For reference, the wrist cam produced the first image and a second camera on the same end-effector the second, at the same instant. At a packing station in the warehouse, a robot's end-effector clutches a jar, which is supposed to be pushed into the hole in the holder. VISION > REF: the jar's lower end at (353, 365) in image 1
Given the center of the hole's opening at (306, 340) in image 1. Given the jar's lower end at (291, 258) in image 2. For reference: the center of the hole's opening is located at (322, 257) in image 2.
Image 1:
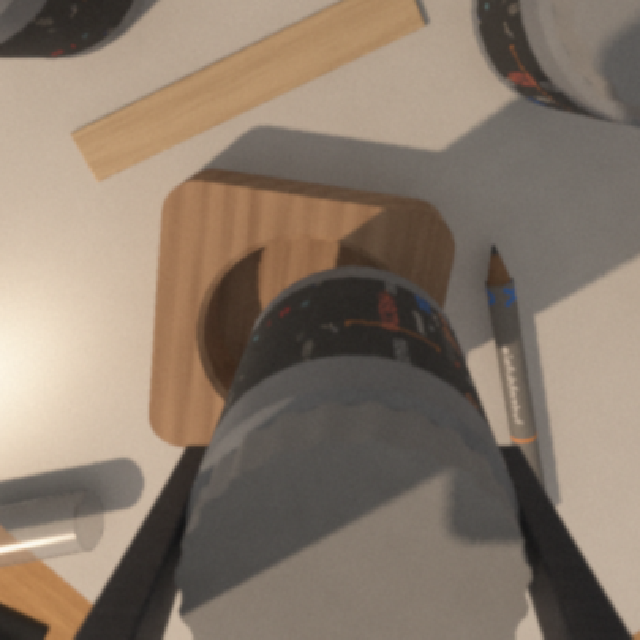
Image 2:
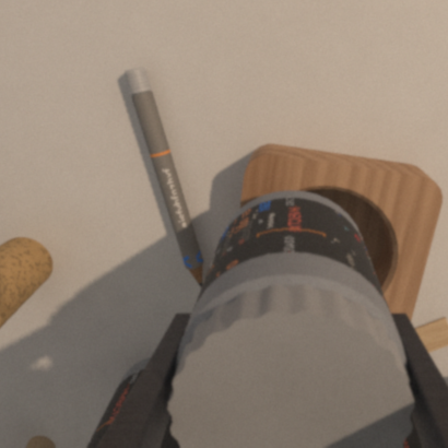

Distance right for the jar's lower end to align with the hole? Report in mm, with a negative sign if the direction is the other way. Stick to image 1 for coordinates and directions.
-14.9
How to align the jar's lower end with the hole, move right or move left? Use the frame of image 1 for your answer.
left
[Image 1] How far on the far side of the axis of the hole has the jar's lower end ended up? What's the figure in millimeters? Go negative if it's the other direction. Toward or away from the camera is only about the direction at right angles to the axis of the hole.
+2.8
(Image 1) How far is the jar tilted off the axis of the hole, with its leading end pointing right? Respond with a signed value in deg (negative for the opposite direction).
0
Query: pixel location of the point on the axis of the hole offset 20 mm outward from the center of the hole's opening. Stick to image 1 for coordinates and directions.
(301, 369)
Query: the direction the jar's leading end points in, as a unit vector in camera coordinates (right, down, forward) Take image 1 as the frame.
[0.00, -0.29, 0.96]
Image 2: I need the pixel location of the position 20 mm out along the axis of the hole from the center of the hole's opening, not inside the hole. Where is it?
(326, 279)
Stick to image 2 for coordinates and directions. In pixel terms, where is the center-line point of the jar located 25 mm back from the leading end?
(291, 288)
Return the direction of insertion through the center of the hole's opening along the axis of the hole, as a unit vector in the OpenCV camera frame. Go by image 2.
[0.00, -0.29, 0.96]
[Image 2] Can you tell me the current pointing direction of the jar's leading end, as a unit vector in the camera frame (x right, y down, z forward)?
[0.00, -0.29, 0.96]
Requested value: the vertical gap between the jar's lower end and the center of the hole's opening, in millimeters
9.3
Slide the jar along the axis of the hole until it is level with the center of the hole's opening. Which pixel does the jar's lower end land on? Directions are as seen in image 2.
(291, 249)
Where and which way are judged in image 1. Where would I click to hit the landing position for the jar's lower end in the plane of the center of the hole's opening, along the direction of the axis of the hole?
(353, 352)
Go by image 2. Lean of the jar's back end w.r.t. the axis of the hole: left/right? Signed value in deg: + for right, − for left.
0
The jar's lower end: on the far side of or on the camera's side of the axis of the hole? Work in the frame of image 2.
camera's side
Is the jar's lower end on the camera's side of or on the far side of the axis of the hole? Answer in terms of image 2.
camera's side
